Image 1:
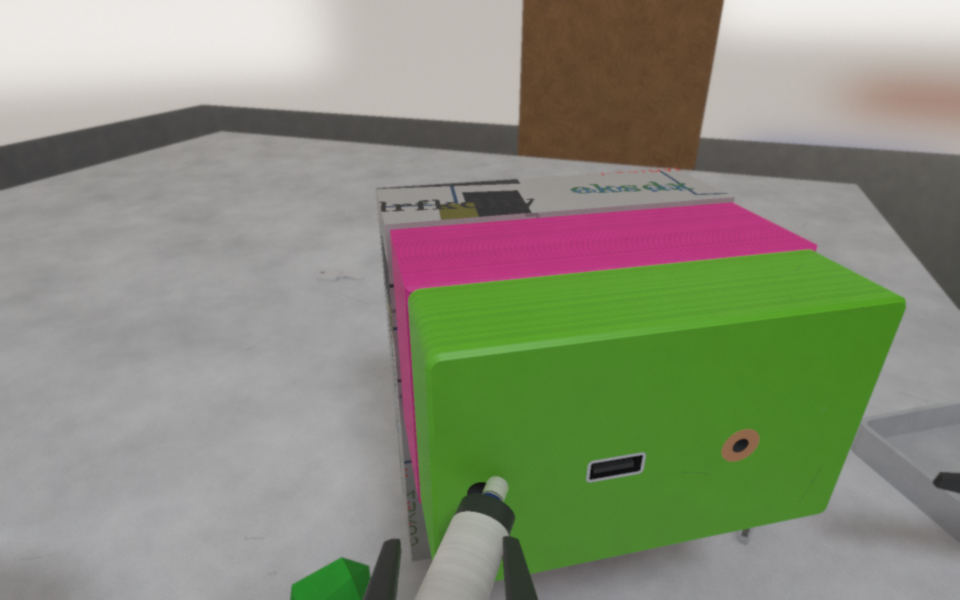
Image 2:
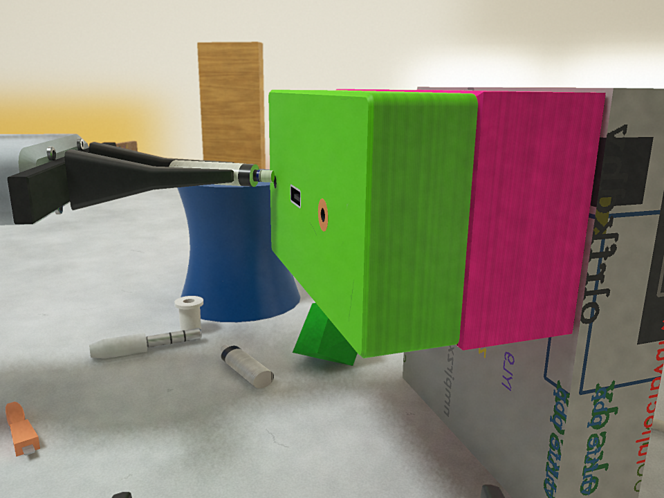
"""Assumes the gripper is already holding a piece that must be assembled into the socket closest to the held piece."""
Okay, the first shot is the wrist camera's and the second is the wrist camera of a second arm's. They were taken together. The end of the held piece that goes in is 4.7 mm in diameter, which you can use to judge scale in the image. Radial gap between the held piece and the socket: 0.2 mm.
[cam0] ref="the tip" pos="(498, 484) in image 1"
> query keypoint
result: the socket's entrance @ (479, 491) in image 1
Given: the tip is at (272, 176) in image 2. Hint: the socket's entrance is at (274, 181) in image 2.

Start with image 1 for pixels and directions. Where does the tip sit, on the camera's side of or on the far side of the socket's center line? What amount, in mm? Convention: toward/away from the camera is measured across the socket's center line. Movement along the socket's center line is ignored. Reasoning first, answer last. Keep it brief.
Image 1: tip at (498, 484), socket at (479, 491)
Image 2: tip at (272, 176), socket at (274, 181)
Let g be the gap along the axis, d the offset away from image 1's camera, and s the offset to the right in image 1
s ≈ 4.3 mm
In image 1 it looks -0.1 mm out along the axis: 0.74 g + 0.67 d - 0.02 s = -0.1
In image 2 it looks -2.1 mm across the axis (down is positive): 1.0 d - 0.07 s = -2.1
Solving: g = 1.6 mm, d = -1.8 mm
Answer: Camera's side, 1.8 mm

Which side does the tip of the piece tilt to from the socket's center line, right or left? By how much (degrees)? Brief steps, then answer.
Tip at (498, 484)
20 mm back along its center line: (466, 563)
If it were straight, that would be at (526, 567)
The difference has a component of 56.8 px left
At about 5.62 px/mm, that's 56.8 / 5.62 = 10.1 mm
Its rear end leans asin(10.1 / 20) = 30° that way, so its tip points right
Answer: Right, 30°

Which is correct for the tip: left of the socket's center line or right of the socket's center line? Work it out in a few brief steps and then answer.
Tip at (498, 484), socket at (479, 491)
Gap along the axis ≈ 1.7 mm
Pushed straight in, it lands at (496, 478)
Its miss has a component of 20.1 px right
Scale that way ≈ 4.73 px/mm
Offset = 20.1 / 4.73 = 4.2 mm
Answer: Right

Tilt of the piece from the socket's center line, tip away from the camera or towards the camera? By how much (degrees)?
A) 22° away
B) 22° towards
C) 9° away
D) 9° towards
C
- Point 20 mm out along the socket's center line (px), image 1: (503, 573)
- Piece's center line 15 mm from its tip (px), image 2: (236, 174)
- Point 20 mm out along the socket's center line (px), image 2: (224, 184)
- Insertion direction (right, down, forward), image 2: [0.95, -0.08, 0.31]
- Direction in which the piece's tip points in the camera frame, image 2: [0.97, 0.08, -0.21]
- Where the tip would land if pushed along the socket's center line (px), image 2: (277, 176)
